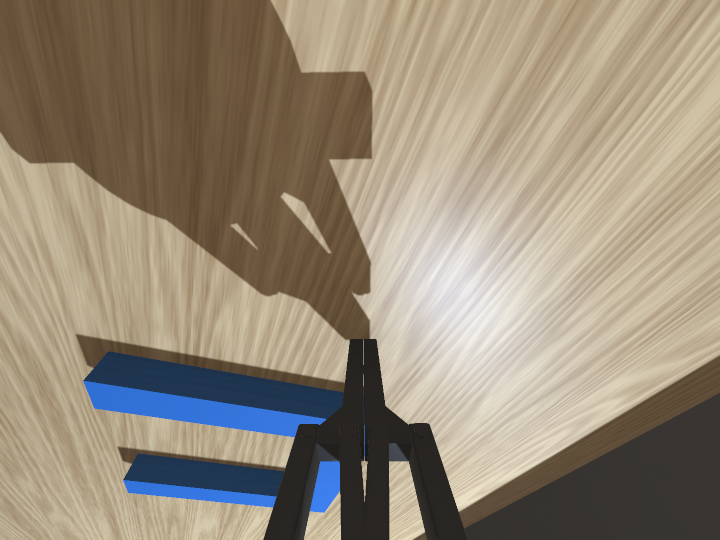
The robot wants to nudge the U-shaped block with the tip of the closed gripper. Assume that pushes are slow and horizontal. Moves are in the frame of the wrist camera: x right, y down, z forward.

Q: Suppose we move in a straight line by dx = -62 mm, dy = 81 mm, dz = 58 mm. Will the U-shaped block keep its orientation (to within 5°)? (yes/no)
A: yes
